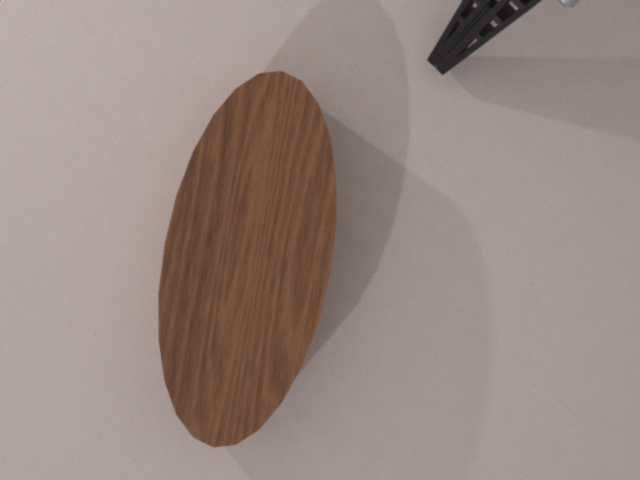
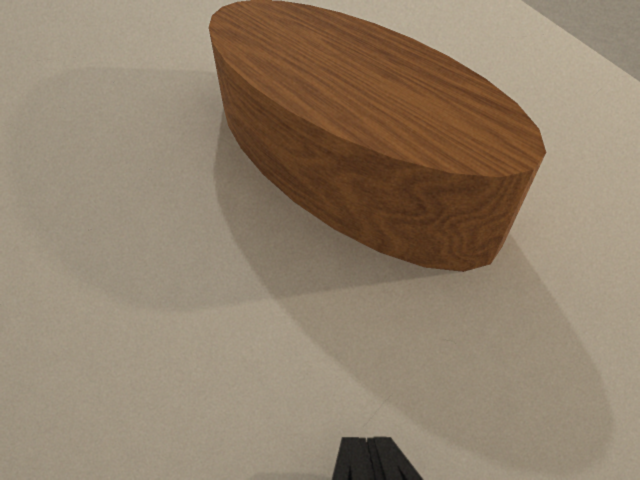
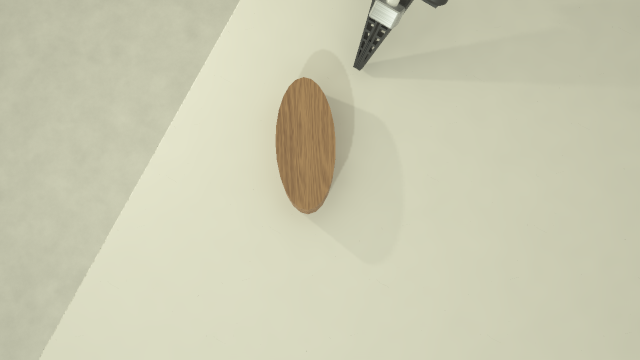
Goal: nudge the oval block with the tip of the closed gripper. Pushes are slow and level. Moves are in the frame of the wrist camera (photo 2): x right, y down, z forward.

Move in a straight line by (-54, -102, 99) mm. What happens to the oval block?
It slides along with almost no turn.
